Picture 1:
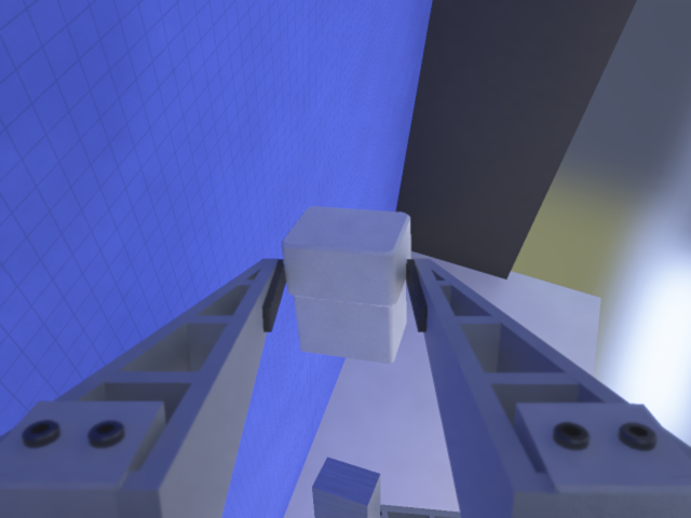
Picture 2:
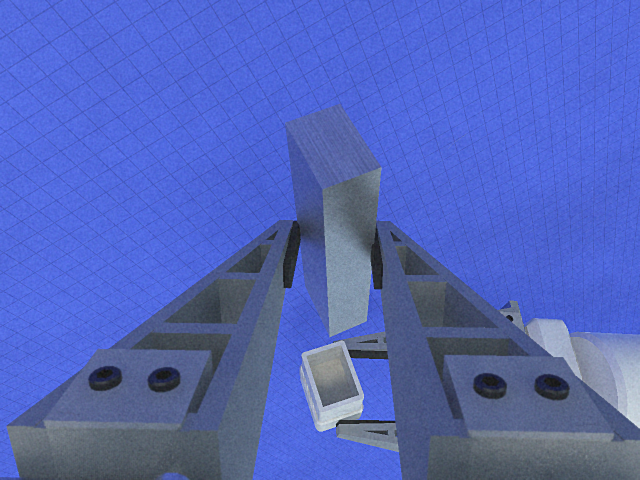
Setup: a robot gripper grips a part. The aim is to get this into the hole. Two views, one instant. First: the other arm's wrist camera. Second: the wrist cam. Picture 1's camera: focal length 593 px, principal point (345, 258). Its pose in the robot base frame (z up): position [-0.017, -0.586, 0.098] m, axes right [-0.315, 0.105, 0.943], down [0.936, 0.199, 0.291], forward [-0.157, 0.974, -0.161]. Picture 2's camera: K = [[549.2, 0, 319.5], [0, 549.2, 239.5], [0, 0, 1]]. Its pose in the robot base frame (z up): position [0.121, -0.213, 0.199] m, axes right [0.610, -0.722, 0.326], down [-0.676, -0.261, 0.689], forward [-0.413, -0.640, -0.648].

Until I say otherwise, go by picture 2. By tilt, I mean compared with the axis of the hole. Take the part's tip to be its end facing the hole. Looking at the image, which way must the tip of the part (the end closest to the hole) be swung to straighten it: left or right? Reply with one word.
left
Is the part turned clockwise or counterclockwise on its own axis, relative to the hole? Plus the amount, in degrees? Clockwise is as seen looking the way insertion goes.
Counterclockwise, 6°
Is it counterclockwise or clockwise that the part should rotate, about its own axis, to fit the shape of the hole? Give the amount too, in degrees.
Clockwise, 6°
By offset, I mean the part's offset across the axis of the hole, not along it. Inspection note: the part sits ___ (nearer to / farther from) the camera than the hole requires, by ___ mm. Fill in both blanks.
Farther from, 7 mm
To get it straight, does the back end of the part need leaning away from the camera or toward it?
Toward the camera
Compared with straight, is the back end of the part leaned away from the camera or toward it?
Away from the camera
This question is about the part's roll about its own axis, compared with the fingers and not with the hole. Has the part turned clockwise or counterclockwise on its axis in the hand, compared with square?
Counterclockwise
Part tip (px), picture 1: (346, 480)
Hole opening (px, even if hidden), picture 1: (354, 335)
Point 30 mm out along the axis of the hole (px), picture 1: (359, 404)
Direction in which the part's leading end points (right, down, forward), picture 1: [-0.02, -0.83, -0.55]
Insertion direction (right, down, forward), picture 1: [-0.06, -0.86, -0.51]
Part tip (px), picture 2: (335, 303)
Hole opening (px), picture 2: (332, 375)
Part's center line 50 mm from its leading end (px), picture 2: (333, 229)
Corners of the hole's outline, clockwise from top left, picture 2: (306, 356), (341, 345), (359, 394), (323, 407)
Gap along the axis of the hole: 69 mm
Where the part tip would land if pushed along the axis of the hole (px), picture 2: (329, 361)
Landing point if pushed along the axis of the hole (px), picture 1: (333, 334)
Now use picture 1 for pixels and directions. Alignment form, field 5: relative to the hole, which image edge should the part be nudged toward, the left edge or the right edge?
Right edge
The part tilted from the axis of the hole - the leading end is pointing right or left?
Right
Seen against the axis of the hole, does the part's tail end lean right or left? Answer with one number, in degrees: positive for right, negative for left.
-2
